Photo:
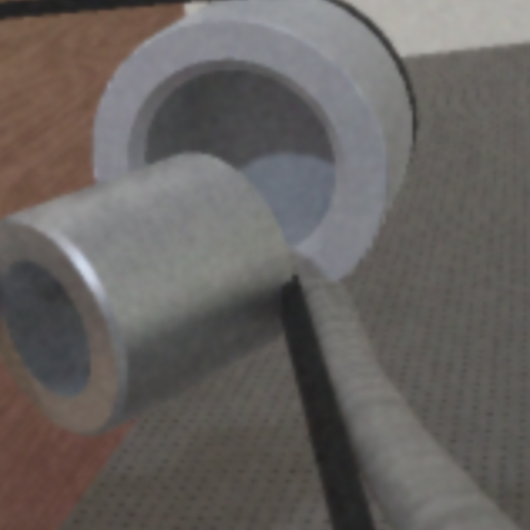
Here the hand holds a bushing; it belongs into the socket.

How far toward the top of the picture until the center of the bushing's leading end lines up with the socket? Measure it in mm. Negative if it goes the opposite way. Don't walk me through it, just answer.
3.4

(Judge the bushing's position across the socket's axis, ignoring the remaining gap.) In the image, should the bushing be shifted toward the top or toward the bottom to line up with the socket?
Toward the top

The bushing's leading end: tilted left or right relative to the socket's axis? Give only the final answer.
right

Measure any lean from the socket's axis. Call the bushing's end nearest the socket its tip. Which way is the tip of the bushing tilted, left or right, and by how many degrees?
Right, 27 degrees

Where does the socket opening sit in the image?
[233, 171]

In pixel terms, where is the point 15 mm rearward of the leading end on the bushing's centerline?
[102, 304]

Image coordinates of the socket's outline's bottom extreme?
[229, 262]

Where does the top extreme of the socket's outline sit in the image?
[237, 73]

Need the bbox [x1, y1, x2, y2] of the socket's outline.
[140, 73, 332, 264]

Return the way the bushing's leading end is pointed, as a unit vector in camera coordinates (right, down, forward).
[0.77, -0.20, 0.60]

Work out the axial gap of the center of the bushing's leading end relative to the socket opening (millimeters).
15.7

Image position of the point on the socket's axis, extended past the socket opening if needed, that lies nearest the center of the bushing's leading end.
[188, 220]

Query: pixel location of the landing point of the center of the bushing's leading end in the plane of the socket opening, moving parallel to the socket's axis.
[255, 202]

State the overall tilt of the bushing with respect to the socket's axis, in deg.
27
